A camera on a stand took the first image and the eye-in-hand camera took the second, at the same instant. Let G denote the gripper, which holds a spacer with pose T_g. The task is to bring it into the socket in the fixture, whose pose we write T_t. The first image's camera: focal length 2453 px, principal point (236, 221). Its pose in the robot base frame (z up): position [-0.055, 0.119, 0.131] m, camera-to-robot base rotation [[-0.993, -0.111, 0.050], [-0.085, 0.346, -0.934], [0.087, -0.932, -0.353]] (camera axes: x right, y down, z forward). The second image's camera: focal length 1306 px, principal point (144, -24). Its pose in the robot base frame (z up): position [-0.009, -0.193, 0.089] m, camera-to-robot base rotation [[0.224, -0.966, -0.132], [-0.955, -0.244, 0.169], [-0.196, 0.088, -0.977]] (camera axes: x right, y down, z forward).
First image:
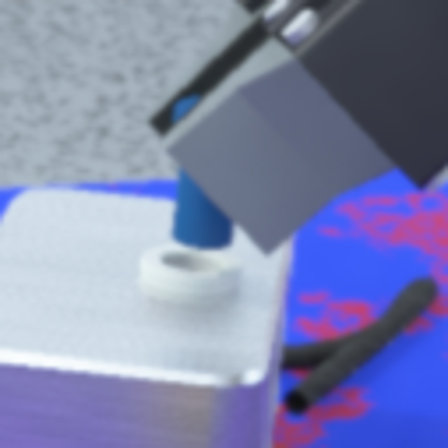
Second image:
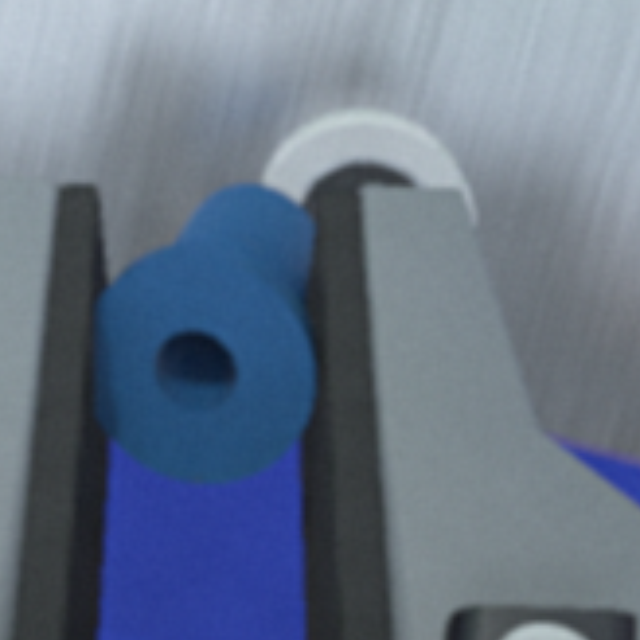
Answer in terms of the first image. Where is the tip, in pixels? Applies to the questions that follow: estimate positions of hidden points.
(202, 237)
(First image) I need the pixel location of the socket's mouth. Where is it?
(192, 260)
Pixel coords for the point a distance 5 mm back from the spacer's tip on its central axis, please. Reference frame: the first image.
(206, 203)
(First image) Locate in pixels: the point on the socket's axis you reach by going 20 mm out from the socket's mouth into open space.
(205, 120)
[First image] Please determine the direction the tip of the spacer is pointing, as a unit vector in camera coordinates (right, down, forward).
[-0.12, 0.92, 0.38]
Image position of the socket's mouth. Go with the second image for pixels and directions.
(365, 229)
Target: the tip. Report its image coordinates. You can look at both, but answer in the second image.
(251, 250)
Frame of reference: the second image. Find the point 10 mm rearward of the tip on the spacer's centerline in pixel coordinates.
(224, 309)
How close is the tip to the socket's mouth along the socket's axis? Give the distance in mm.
5.5 mm
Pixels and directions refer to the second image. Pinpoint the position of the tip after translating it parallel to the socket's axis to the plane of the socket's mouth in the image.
(254, 223)
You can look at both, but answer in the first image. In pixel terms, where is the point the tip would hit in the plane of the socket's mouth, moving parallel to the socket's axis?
(198, 276)
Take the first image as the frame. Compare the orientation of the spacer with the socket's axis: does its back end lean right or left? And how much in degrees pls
2 degrees right
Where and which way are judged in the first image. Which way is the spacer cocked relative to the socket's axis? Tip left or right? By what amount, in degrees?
2 degrees left
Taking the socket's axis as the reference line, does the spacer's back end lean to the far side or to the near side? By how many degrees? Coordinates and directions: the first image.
6 degrees to the near side
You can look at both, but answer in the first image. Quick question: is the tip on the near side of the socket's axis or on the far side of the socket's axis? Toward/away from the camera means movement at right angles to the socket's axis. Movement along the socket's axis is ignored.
Near side
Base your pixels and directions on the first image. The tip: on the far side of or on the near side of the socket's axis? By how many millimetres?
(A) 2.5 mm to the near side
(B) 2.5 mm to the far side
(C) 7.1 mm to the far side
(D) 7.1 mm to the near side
D
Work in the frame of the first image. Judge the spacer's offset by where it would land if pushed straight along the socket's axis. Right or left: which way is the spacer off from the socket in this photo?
It's off to the right.
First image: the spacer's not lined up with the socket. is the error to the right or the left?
to the right
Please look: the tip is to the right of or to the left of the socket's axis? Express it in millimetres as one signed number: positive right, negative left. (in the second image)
-7.1
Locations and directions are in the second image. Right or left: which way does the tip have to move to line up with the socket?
Right
